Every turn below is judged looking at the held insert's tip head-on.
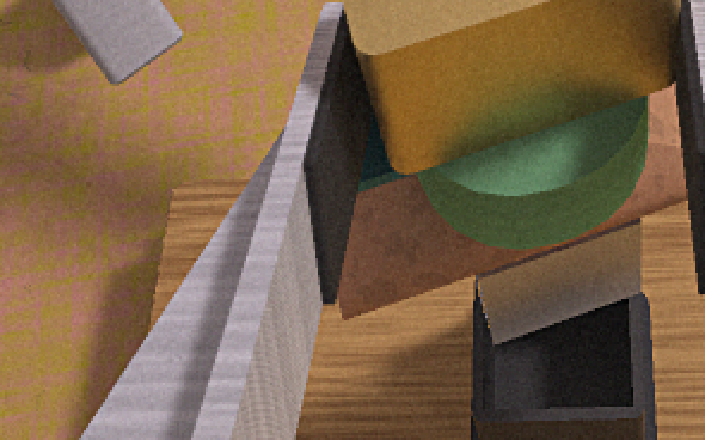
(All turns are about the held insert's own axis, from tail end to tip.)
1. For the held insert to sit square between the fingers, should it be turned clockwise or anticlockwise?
anticlockwise
